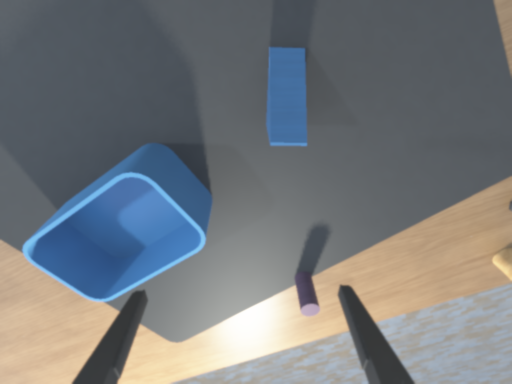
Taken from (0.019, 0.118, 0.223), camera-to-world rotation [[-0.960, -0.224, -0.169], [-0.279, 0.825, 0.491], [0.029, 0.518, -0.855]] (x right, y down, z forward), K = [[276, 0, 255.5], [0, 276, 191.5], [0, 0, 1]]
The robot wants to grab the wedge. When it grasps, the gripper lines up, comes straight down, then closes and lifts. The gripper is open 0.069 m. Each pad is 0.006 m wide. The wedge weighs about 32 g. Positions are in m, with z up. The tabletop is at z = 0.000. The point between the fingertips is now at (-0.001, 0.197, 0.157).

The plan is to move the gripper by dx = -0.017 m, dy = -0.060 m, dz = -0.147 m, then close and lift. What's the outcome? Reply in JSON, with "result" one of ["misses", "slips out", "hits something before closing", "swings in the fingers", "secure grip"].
{"result": "secure grip"}
